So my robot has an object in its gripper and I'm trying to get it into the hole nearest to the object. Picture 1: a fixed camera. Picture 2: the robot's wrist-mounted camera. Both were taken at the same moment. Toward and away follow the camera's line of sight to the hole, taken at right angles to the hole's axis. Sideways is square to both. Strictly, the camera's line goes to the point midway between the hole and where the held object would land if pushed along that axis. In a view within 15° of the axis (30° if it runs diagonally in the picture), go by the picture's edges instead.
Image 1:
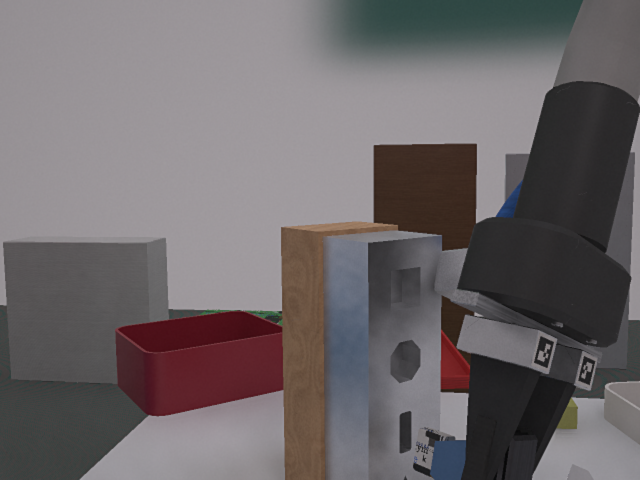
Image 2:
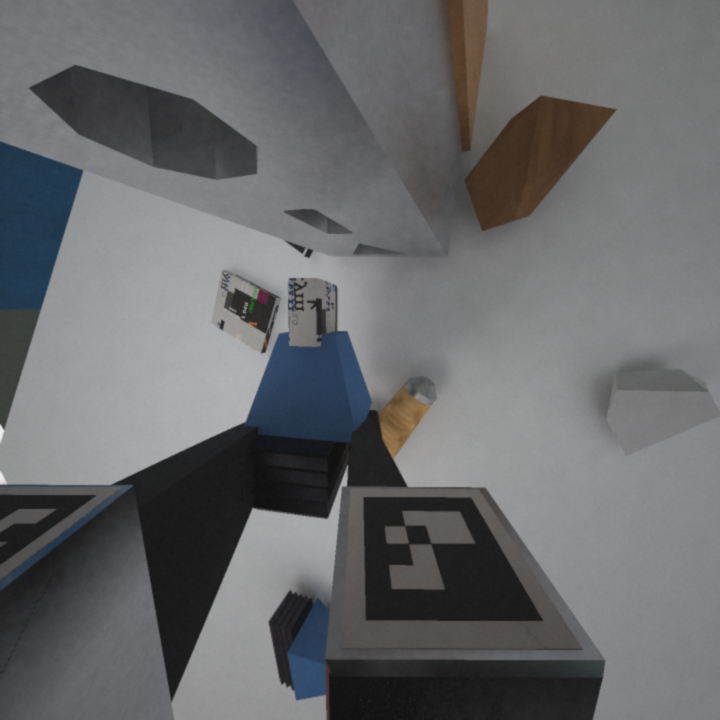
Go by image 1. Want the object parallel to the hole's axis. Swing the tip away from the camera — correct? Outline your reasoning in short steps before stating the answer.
If it were straight, the object would be seen about 50° from end-on
It's seen about 52° from end-on
Its rear end leans 52 - 50 = 2° away from the camera, so its tip points towards the camera
=> yes
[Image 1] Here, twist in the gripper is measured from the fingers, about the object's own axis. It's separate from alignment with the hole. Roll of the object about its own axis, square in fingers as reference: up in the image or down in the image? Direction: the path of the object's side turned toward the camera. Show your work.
Across its tip, its midline runs from (417, 468) to (423, 427)
Square in the fingers, that would run from (415, 468) to (425, 428)
So it's rolled about 9° down in the image
=> down
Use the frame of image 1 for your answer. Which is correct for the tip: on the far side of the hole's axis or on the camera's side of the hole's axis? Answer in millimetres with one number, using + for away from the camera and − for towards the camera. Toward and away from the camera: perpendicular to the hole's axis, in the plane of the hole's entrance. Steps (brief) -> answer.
Image 1: tip at (420, 448), hole at (405, 432)
Image 2: tip at (315, 282), hole at (322, 223)
Let g be the gap along the axis, d the offset away from image 1's camera, and s the offset downward in image 1
s ≈ 4.1 mm
In image 1 it looks 10.3 mm out along the axis: 0.75 g + 0.67 d = 10.3
In image 2 it looks -1.4 mm across the axis (right is positive): 1.0 d = -1.4
Solving: g = 15.0 mm, d = -1.4 mm
=> -1.4
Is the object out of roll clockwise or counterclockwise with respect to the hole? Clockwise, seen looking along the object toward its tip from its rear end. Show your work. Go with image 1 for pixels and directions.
Across its tip, its midline runs from (417, 468) to (423, 427)
Matched to the hole, that would run from (421, 467) to (420, 428)
So it's rolled about 14° clockwise
=> clockwise
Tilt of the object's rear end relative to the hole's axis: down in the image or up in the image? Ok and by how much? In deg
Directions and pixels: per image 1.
3 degrees up
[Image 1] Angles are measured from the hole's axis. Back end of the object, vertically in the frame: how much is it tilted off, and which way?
3°, up
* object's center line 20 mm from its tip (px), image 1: (451, 460)
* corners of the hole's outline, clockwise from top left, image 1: (399, 414), (411, 410), (411, 450), (399, 454)
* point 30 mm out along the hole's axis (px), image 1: (446, 451)
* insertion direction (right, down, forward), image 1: [-0.59, -0.08, 0.80]
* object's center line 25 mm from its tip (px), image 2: (316, 366)
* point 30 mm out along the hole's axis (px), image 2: (318, 335)
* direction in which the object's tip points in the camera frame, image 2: [0.02, -0.98, -0.17]
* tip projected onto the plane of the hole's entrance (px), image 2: (317, 226)
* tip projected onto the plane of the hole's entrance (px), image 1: (400, 438)
